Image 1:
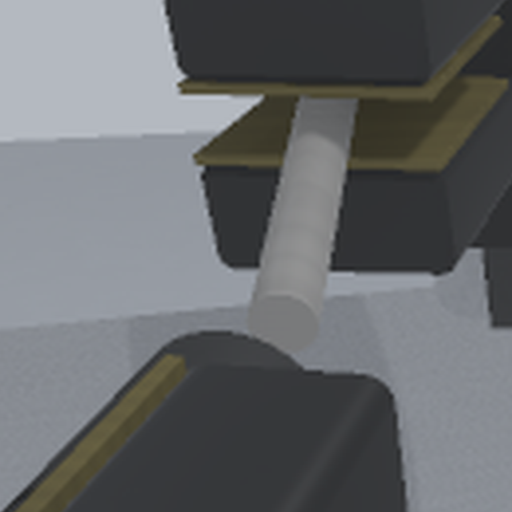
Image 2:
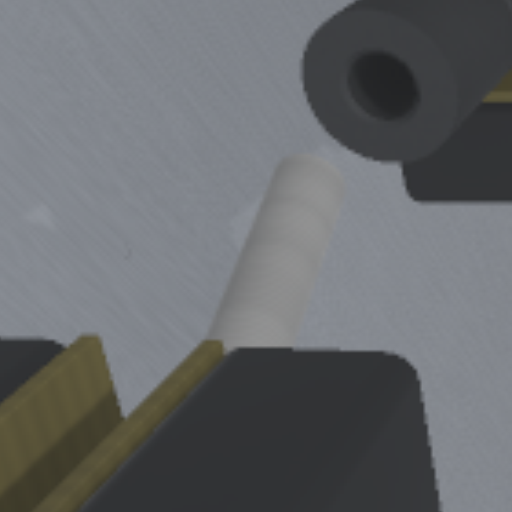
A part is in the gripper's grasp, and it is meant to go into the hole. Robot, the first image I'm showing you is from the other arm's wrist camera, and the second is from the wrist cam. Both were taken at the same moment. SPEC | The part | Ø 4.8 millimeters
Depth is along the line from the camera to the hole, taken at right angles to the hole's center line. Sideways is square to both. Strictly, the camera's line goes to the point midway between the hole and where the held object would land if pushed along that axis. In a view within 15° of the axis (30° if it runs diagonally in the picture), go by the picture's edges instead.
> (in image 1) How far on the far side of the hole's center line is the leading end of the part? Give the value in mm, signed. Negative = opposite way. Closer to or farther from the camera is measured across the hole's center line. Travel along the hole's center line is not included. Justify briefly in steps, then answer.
Image 1: leading end at [283, 324], hole at [236, 419]
Image 2: leading end at [310, 183], hole at [380, 88]
Let g be the gap along the axis, d the offset away from image 1's camera, and s the offset to the right in image 1
s ≈ -1.5 mm
In image 1 it looks 7.2 mm out along the axis: 0.58 g - 0.81 d - 0.01 s = 7.2
In image 2 it looks 8.1 mm out along the axis: 0.44 g + 0.9 d + 0.06 s = 8.1
Solving: g = 14.9 mm, d = 1.8 mm
Answer: +1.8
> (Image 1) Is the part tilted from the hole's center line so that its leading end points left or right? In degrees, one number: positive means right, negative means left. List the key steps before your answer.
Leading end at [283, 324]
30 mm back along its center line: [320, 142]
If it were straight, that would be at [402, 182]
The difference has a component of 88.7 px left
At about 12.63 px/mm, that's 88.7 / 12.63 = 7.0 mm
Its back end leans asin(7.0 / 30) = 13° that way, so its leading end points right
Answer: +13
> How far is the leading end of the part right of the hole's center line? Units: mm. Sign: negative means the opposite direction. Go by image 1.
-1.5
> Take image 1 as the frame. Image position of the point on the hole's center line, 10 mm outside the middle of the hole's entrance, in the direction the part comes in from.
[291, 350]
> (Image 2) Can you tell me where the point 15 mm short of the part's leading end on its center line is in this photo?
[261, 313]
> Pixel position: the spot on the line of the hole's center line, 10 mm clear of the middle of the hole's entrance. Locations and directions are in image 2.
[333, 128]
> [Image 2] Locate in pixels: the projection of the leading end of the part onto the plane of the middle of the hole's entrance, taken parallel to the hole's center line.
[381, 118]
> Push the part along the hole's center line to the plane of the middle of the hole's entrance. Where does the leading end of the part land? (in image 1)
[200, 422]
